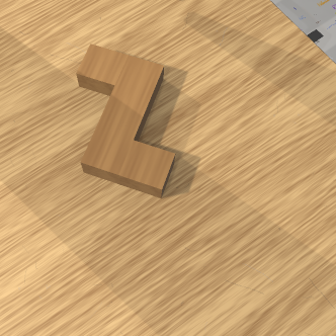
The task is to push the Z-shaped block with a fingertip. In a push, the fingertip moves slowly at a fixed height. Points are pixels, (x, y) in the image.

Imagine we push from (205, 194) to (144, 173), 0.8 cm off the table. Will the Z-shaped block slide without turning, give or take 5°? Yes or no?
No
